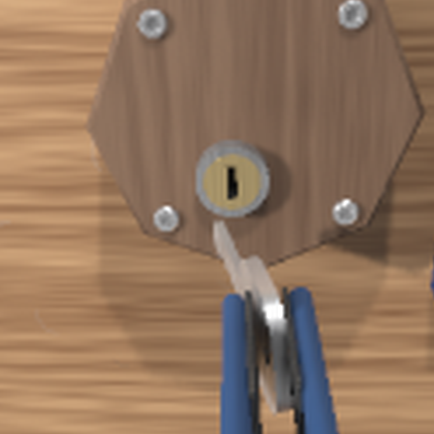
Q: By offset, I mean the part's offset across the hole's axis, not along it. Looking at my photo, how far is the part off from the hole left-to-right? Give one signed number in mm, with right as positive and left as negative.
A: -3 mm

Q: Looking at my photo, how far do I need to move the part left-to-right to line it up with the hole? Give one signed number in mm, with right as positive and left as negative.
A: +3 mm

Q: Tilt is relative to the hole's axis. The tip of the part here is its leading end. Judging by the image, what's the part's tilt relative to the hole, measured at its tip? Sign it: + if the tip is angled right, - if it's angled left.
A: -11°

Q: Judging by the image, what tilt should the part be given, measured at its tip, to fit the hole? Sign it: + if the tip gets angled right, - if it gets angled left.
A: 11°

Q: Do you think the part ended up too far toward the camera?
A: No
